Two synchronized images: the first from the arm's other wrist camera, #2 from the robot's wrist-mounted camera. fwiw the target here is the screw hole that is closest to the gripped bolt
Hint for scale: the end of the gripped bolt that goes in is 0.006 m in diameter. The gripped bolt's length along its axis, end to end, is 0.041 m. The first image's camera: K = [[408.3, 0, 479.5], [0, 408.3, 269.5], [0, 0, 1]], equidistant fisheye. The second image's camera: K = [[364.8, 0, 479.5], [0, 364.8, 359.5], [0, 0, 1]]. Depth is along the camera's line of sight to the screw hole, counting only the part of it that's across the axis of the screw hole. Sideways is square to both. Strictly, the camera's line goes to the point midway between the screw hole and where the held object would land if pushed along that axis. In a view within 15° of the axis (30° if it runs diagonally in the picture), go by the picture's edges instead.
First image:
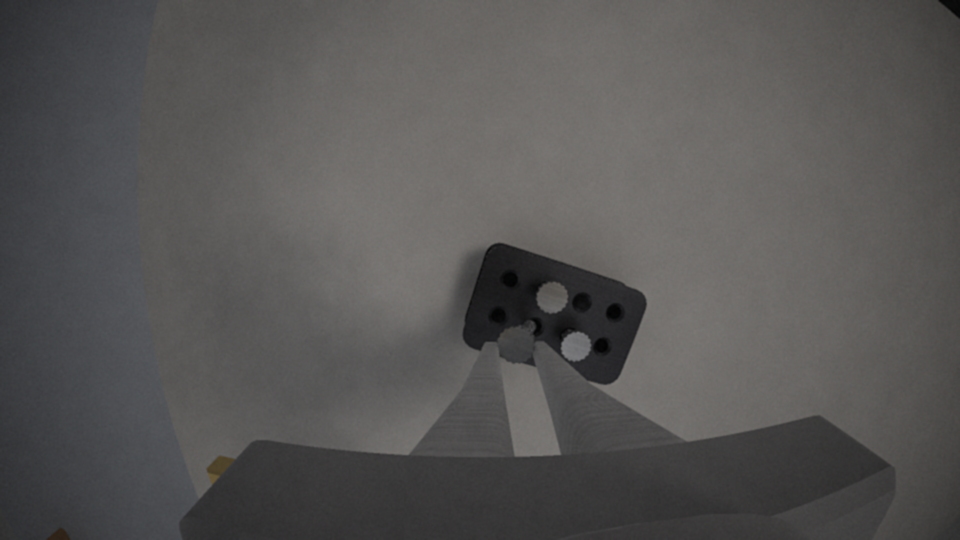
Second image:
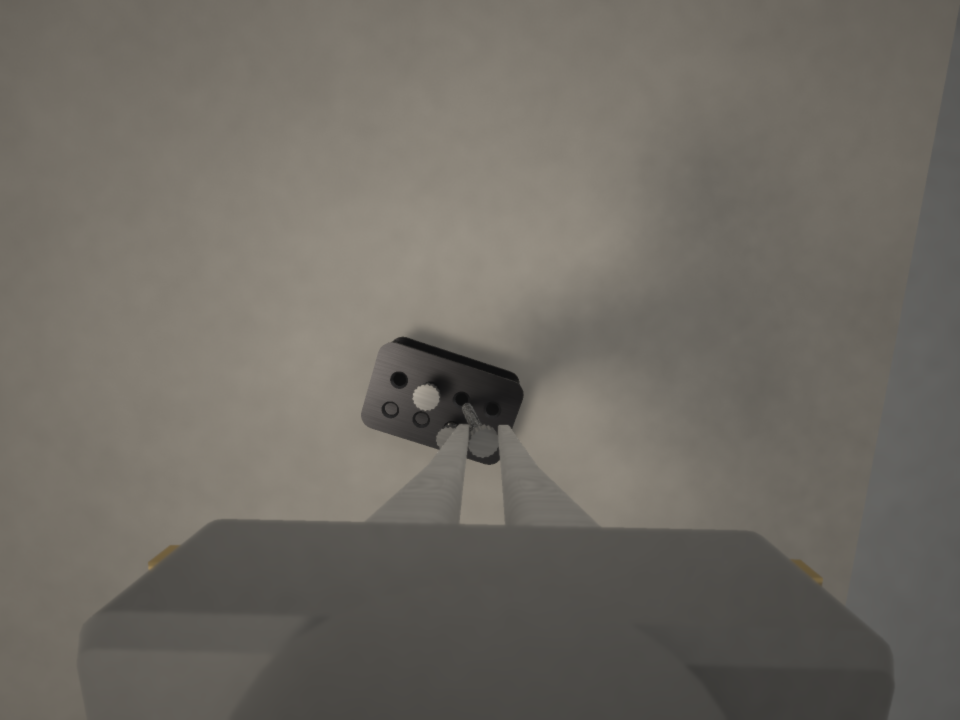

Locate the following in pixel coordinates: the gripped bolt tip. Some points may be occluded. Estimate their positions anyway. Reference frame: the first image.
(529, 326)
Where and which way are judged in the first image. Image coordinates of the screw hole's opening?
(534, 327)
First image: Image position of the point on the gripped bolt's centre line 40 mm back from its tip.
(516, 344)
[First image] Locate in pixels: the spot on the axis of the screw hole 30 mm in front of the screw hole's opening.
(543, 346)
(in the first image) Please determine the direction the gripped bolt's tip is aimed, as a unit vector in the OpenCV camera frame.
[0.24, -0.04, 0.97]
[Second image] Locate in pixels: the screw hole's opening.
(461, 400)
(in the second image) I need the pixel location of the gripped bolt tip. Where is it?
(466, 407)
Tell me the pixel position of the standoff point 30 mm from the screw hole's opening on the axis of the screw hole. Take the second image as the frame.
(457, 417)
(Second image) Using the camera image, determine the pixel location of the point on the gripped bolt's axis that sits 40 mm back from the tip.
(483, 442)
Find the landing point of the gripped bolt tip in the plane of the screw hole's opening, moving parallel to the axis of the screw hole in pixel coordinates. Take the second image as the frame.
(467, 404)
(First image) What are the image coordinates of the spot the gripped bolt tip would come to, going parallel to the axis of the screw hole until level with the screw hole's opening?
(527, 322)
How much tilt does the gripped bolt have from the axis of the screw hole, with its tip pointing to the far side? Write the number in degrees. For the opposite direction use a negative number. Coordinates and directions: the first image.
10
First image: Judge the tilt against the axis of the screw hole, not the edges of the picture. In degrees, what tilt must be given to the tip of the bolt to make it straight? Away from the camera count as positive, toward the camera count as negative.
-10°
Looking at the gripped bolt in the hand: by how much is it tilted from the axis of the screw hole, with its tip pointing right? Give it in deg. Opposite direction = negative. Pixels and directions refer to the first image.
11
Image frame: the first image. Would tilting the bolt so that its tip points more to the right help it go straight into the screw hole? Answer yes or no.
no
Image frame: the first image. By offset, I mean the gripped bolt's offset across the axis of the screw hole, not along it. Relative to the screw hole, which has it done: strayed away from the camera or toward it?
toward
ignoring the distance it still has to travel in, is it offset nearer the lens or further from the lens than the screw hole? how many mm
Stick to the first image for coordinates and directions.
nearer the lens, 4 mm
